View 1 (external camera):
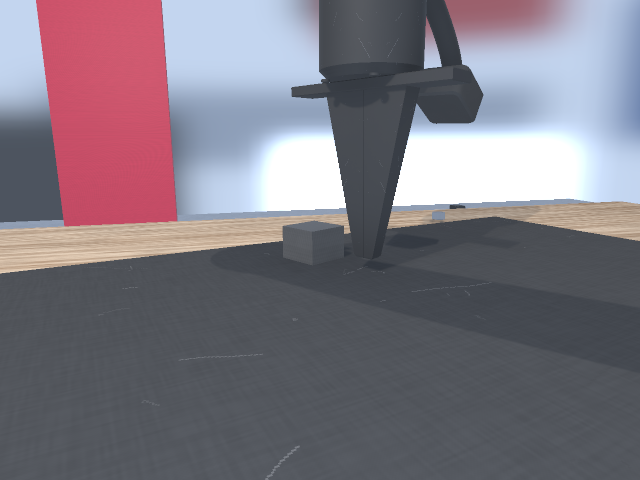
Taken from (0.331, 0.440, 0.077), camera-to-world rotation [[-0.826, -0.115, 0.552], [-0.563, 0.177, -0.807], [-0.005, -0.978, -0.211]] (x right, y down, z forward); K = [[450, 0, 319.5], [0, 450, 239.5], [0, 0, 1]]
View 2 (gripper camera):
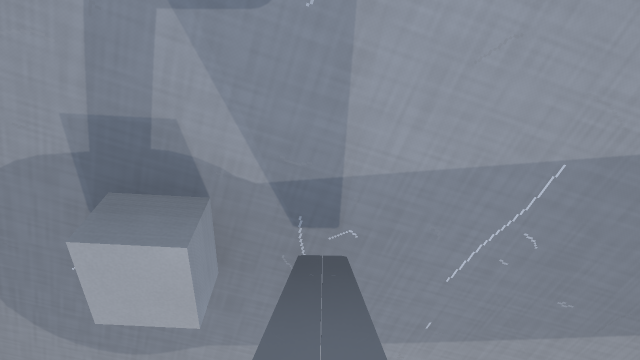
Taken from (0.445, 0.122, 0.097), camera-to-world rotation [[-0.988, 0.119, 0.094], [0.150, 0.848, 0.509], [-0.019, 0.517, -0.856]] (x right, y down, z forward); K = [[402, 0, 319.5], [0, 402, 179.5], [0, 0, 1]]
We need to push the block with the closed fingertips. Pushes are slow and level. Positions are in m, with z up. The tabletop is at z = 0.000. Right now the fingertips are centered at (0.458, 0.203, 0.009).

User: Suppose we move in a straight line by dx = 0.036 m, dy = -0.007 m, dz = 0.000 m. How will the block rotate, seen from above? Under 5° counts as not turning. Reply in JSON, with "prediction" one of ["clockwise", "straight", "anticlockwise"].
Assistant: {"prediction": "straight"}
